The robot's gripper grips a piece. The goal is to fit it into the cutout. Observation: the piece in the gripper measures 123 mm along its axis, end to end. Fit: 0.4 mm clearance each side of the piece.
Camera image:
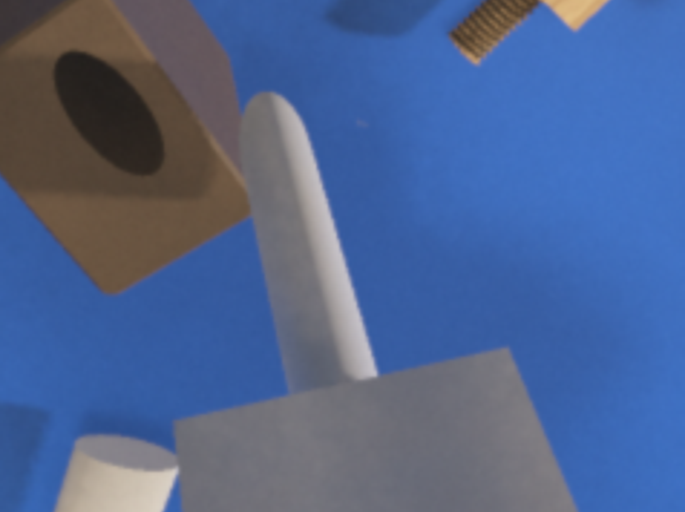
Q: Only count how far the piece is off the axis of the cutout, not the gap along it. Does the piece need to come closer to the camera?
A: Yes.

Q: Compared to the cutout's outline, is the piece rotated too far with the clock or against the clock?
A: with

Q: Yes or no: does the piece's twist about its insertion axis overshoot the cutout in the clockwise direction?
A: Yes

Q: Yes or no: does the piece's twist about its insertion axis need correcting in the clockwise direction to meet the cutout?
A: No

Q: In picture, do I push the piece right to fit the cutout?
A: No

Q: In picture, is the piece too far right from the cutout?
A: Yes

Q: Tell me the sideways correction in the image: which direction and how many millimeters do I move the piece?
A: Left, 28 mm
